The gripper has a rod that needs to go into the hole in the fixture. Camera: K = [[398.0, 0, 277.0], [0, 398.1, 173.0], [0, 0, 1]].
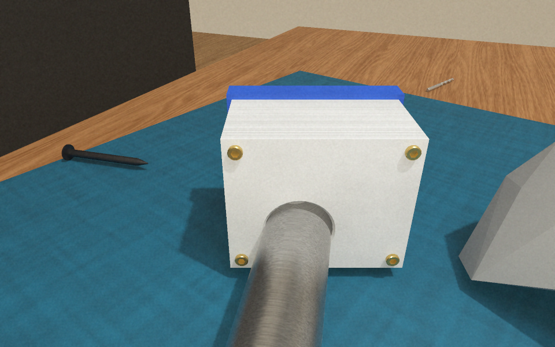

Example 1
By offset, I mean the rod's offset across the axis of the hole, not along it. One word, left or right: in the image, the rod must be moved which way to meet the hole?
right

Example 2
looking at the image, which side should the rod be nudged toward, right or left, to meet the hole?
right

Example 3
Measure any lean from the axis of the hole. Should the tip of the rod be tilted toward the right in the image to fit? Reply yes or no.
no
